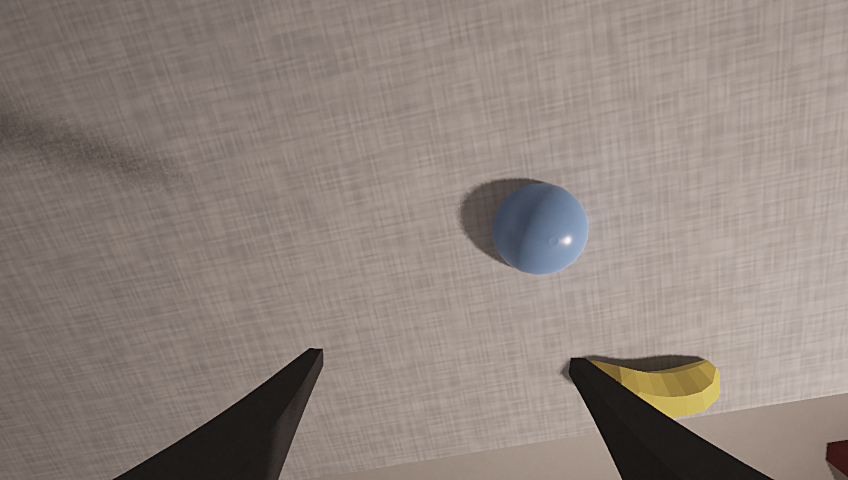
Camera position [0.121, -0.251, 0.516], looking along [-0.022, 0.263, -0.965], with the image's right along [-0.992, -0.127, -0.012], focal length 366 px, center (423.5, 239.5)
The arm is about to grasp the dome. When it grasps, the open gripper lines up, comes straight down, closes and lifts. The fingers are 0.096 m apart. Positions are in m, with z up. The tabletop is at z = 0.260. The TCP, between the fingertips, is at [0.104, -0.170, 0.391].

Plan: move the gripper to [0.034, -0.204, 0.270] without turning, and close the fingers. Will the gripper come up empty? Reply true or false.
false

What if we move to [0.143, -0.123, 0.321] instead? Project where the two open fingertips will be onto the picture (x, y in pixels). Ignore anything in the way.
[285, 350] and [444, 356]

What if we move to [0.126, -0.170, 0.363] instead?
[291, 316] and [499, 323]

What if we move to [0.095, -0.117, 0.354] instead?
[354, 405] and [537, 412]
